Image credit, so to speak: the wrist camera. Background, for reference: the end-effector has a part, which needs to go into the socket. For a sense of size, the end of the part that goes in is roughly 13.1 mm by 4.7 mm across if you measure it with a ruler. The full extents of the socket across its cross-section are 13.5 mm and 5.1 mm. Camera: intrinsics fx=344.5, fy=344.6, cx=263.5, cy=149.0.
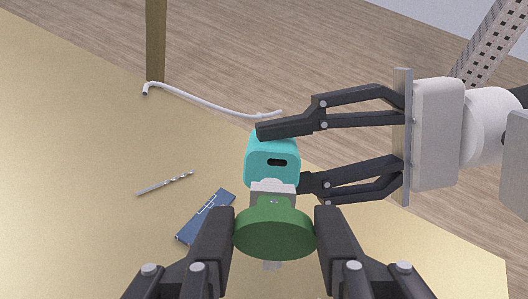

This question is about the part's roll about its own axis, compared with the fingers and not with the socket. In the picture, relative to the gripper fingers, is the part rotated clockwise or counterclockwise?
It's rotated clockwise.
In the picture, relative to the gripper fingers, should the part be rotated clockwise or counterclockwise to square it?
It should be rotated counterclockwise.
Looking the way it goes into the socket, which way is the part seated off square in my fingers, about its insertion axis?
Clockwise
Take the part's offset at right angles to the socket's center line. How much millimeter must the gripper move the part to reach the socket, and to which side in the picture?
4.0 mm to the right
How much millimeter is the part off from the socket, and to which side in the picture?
4.0 mm to the left
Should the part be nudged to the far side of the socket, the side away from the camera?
No
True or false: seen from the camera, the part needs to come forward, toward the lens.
True
